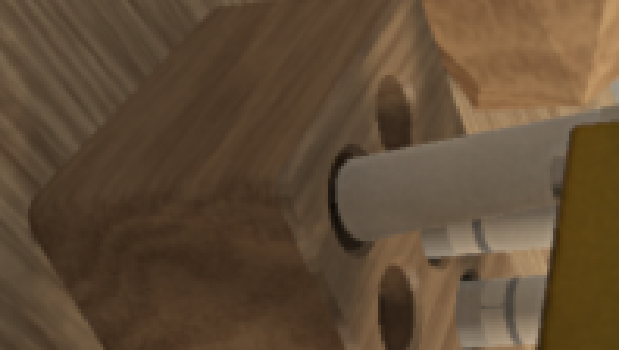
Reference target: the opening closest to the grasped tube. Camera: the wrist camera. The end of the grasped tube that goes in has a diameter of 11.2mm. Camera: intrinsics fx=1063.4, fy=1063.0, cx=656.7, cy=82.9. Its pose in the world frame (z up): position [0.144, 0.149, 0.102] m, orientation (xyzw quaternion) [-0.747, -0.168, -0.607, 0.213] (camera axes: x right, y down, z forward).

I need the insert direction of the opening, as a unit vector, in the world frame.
[0.00, 0.00, -1.00]
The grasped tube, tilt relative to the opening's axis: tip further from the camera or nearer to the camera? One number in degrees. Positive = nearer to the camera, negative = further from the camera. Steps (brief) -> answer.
If it were straight, the grasped tube would be seen about 64° from end-on
It's seen about 66° from end-on
Its tail end leans 66 - 64 = 2° further from the camera, so its tip points nearer to the camera
=> 2
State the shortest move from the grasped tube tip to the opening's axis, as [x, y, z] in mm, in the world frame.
[1.8, 1.0, 0.0]
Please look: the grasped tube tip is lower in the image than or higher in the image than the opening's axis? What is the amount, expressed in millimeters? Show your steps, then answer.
Tip at [353, 201], opening at [355, 200]
Gap along the axis ≈ 0.6 mm
Pushed straight in, it lands at [348, 201]
Its miss has a component of 0.1 px toward the bottom of the picture
Scale that way ≈ 7.43 px/mm
Offset = 0.1 / 7.43 = 0.0 mm
=> 0.0 mm
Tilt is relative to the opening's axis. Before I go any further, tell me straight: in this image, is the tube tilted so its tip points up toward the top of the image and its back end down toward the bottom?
No
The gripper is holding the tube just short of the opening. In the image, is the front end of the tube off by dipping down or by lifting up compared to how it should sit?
down
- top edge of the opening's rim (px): [352, 151]
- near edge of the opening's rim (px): [332, 203]
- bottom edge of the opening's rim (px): [359, 250]
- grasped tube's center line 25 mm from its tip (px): [531, 165]
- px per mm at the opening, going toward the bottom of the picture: 7.4
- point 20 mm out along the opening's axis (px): [495, 186]
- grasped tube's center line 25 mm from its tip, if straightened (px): [532, 182]
